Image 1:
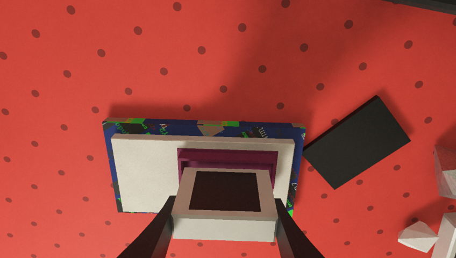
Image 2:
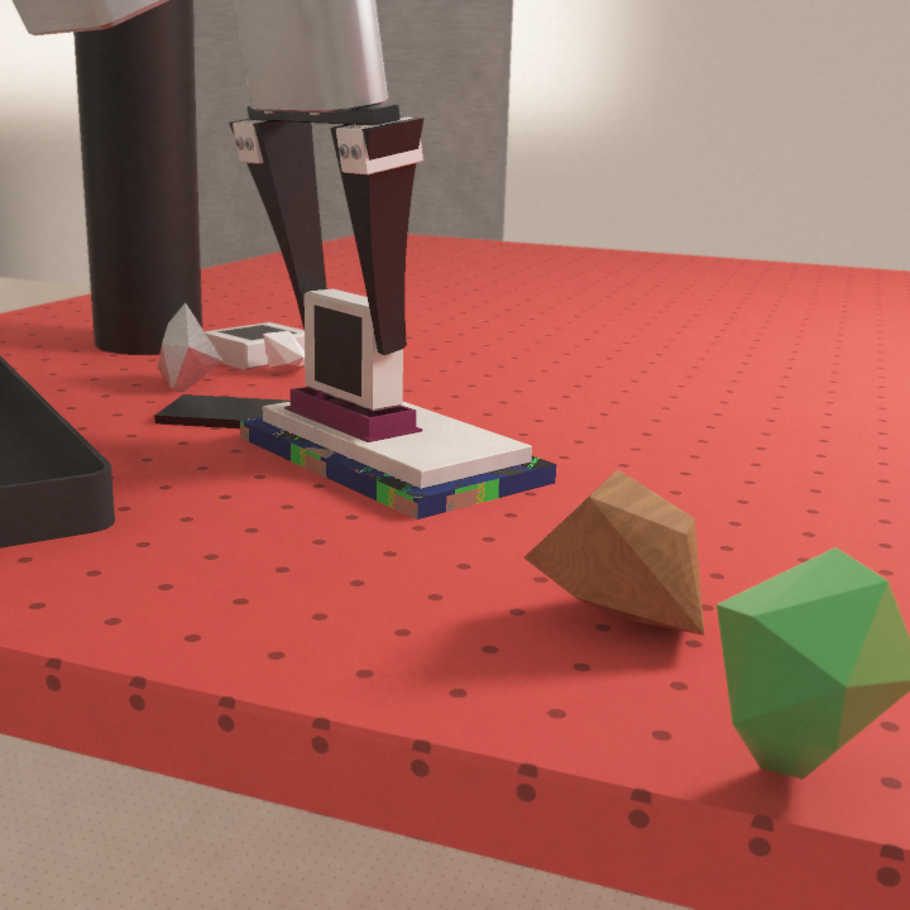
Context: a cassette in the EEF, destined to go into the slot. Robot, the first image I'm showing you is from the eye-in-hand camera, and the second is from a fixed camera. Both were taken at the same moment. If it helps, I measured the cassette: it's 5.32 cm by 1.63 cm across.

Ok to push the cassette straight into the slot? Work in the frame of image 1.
Yes. It's lined up and straight, so slide it straight in.
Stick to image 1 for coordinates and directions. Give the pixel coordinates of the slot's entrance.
(226, 176)
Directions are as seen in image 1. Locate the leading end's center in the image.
(226, 178)
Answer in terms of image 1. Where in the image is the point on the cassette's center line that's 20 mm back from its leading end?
(225, 197)
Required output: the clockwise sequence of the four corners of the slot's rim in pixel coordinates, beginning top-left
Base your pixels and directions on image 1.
(180, 160), (273, 163), (270, 192), (182, 189)
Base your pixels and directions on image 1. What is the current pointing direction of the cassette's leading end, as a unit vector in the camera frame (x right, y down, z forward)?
[0.02, -0.42, 0.91]
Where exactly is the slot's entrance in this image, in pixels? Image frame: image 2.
(351, 399)
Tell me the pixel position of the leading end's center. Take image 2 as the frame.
(352, 396)
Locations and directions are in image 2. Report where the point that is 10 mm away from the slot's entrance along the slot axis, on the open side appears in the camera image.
(351, 378)
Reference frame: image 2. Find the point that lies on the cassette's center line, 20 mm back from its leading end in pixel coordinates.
(352, 353)
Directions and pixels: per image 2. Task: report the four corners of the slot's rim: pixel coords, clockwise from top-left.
(295, 389), (334, 383), (410, 409), (370, 417)
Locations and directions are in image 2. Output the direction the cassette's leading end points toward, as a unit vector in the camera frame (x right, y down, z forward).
[-0.03, 0.95, 0.31]
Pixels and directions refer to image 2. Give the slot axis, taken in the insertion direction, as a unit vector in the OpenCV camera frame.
[-0.03, 0.95, 0.31]
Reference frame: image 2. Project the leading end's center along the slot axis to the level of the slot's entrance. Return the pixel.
(352, 399)
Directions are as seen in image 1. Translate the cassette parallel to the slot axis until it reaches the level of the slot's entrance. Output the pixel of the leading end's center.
(226, 177)
